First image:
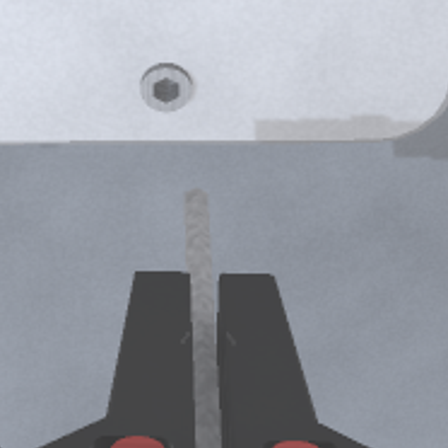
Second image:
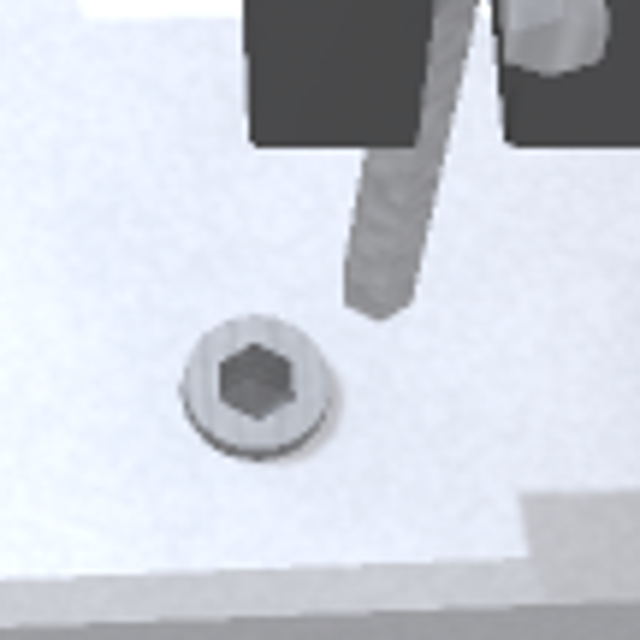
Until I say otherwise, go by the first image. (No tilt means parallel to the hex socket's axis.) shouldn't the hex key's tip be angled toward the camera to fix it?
yes

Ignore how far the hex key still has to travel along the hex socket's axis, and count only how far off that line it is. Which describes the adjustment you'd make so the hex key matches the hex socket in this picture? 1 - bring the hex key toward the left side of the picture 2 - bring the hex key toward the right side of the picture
1

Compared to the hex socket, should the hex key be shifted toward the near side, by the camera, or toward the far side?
Toward the near side, 4.1 mm.

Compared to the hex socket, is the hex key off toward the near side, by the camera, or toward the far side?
Toward the far side, 4.1 mm.

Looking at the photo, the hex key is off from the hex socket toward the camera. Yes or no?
No
